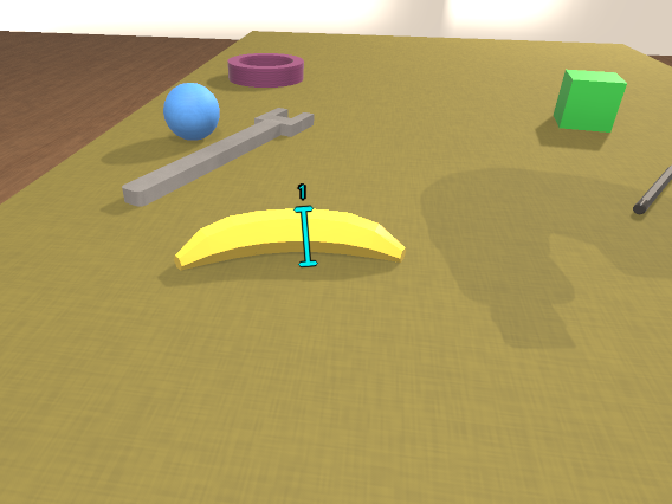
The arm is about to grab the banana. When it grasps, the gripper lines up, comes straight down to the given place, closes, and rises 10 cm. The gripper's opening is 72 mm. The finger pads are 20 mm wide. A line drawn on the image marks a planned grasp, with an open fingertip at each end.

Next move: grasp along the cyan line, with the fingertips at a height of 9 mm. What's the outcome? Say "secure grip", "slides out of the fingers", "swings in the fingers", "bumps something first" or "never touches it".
secure grip
